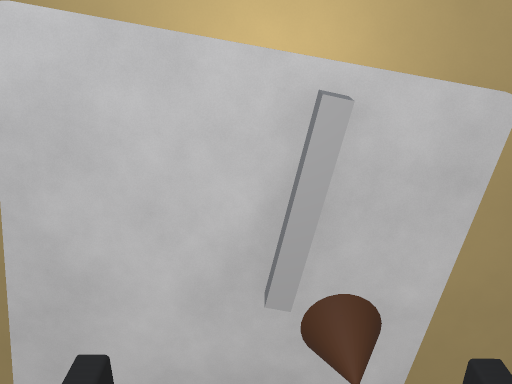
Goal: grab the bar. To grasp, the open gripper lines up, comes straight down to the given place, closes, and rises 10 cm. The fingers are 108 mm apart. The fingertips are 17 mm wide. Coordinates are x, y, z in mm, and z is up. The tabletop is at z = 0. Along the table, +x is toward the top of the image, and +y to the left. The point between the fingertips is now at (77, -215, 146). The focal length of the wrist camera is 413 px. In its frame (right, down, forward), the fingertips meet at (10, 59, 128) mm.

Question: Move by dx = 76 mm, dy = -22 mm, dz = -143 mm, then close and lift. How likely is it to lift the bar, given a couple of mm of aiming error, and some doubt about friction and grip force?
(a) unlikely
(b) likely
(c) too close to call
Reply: a
